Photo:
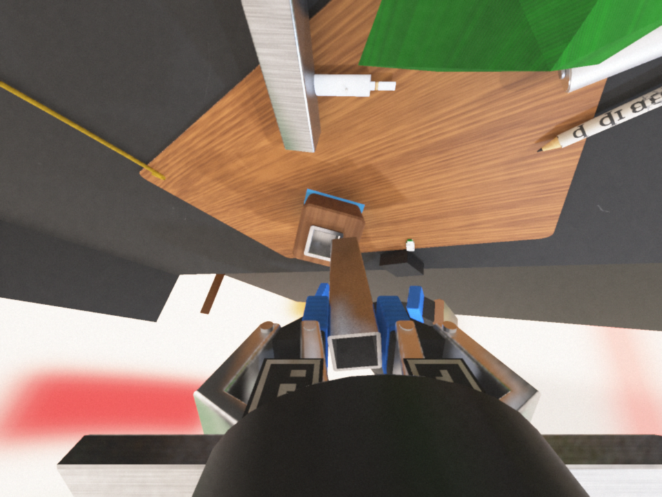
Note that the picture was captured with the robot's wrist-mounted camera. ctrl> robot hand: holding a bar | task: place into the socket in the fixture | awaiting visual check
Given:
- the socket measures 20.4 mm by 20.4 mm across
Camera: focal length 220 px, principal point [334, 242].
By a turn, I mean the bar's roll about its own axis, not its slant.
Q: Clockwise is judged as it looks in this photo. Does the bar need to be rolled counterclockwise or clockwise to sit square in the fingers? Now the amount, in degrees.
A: clockwise, 7°
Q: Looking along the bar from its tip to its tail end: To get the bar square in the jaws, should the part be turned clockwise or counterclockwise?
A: counterclockwise
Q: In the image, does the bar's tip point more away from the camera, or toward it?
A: away
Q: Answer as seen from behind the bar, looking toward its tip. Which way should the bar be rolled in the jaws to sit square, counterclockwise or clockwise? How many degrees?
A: clockwise, 7°
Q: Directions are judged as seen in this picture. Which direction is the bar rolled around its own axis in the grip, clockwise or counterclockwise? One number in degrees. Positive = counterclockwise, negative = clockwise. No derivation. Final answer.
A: 7
